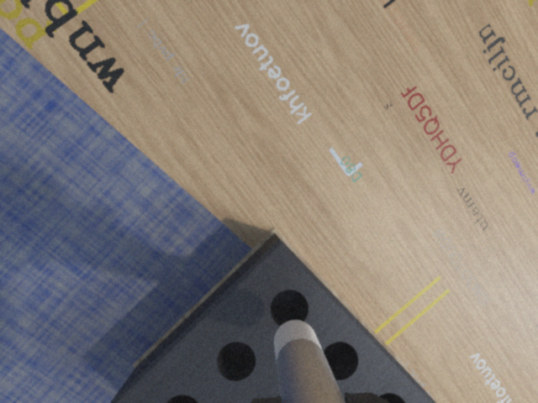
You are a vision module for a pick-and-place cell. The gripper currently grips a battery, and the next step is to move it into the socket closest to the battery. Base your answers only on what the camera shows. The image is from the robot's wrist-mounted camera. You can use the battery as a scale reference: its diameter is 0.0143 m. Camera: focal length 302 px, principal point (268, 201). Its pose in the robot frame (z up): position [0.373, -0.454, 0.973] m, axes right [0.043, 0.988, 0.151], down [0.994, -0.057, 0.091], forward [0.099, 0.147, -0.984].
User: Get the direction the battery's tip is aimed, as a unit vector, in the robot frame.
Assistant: [0.11, 0.11, -0.99]
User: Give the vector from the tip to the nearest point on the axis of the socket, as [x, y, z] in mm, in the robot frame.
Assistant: [-4.7, 0.5, -0.5]
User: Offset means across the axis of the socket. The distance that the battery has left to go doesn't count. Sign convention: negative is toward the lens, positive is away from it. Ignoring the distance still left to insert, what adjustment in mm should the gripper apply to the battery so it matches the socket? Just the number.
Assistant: -4.5
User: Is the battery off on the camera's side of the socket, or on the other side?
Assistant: the other side
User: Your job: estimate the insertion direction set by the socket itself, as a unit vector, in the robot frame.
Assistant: [0.11, 0.09, -0.99]
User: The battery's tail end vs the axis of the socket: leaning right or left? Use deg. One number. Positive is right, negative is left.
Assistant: -1
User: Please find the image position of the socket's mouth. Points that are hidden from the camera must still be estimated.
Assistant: (289, 309)
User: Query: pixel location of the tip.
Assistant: (295, 340)
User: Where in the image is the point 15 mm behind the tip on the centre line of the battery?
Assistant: (301, 364)
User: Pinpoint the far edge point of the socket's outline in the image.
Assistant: (295, 327)
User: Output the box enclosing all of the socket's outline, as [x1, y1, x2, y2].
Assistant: [270, 289, 308, 328]
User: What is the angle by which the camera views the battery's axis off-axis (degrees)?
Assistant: 25
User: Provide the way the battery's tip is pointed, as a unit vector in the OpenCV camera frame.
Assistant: [-0.03, 0.01, 1.00]
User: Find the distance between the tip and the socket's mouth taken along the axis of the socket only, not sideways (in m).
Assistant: 0.0175
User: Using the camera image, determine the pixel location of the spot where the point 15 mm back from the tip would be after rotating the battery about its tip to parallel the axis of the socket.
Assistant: (302, 364)
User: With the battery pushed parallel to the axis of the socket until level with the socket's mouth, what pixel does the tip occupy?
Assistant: (289, 321)
